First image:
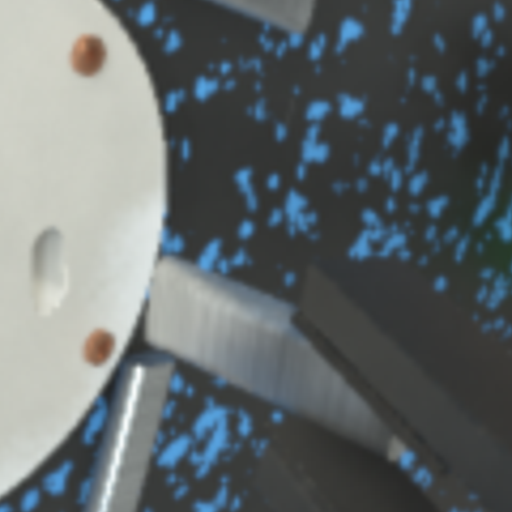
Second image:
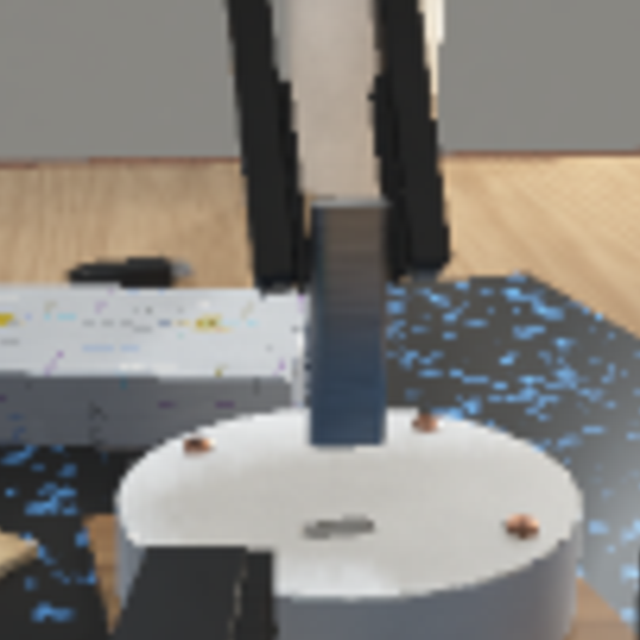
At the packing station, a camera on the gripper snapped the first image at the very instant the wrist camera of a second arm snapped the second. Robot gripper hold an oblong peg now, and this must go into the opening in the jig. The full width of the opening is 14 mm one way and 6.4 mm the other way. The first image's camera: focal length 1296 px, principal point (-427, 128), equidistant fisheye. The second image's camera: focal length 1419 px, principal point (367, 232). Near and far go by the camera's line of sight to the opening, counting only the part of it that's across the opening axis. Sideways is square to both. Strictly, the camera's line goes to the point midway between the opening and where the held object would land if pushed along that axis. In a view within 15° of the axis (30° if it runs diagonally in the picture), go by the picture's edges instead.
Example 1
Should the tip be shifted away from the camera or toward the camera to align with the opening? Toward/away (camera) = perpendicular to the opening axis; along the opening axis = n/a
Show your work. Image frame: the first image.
The first image: tip at (162, 300), opening at (48, 271)
The second image: tip at (346, 440), opening at (337, 528)
Let g be the gap along the axis, d the offset away from the first image's camera, and s the offset downward in the first image
s ≈ -3.2 mm
In the first image it looks 16.8 mm out along the axis: 0.76 g + 0.65 d + 0.01 s = 16.8
In the second image it looks 15.0 mm out along the axis: 0.9 g - 0.39 d + 0.17 s = 15.0
Solving: g = 18.9 mm, d = 3.8 mm
Answer: toward
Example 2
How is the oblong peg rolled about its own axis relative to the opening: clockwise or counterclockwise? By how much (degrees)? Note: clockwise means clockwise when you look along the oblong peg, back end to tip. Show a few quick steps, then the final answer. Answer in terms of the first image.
Across its tip, its midline runs from (158, 342) to (166, 256)
Matched to the opening, that would run from (162, 340) to (162, 258)
So it's rolled about 7° clockwise
Answer: 7° clockwise
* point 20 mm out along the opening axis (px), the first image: (144, 317)
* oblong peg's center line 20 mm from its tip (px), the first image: (270, 349)
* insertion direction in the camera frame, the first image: [-0.40, -0.24, 0.88]
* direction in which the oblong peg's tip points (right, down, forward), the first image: [-0.41, -0.23, 0.88]
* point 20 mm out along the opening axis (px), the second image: (338, 424)
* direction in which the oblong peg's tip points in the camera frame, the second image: [-0.02, 0.97, 0.24]
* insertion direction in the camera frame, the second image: [-0.01, 0.97, 0.23]
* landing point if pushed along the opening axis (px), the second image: (345, 540)
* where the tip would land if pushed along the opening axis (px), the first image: (72, 258)
